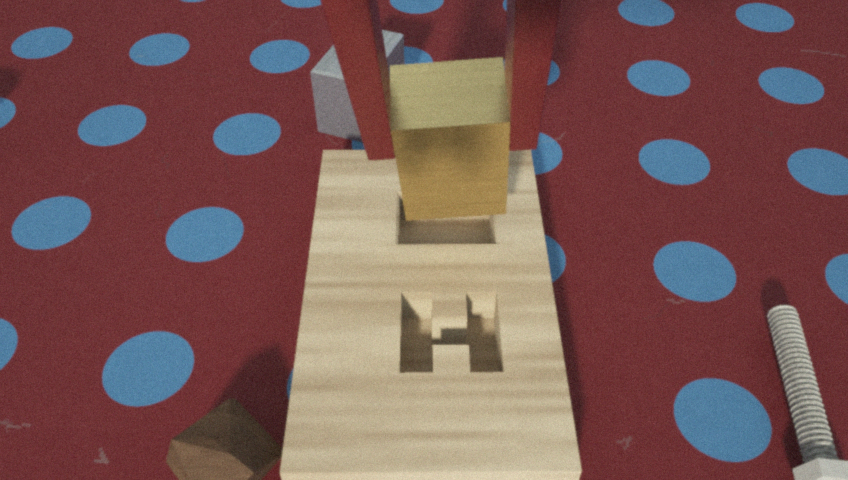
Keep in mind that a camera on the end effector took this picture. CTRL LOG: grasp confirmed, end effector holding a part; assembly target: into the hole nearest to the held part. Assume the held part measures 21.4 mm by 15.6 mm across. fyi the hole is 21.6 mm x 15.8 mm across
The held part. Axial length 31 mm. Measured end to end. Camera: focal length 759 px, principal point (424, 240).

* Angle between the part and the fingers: 0°

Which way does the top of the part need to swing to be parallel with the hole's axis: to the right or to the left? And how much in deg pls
Right, 3°

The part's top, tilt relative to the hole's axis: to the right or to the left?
Left

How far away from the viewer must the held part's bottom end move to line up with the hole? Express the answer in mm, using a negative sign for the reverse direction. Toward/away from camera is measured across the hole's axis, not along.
-0.4
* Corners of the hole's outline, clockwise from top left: (399, 193), (491, 192), (496, 242), (397, 242)

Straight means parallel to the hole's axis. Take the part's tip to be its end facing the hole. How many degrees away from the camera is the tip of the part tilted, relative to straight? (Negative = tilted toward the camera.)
13°

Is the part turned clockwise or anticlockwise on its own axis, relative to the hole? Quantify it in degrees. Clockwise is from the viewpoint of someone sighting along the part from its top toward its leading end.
Anticlockwise, 1°
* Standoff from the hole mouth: 8.9 mm
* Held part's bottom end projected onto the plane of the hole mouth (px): (453, 215)
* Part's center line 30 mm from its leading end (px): (448, 95)
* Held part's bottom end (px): (454, 187)

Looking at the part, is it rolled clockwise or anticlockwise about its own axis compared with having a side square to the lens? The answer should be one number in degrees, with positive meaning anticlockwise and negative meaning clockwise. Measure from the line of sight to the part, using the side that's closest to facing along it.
0
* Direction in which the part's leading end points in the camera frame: [0.07, 0.50, 0.86]
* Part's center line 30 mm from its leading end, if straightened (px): (458, 70)
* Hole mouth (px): (446, 216)
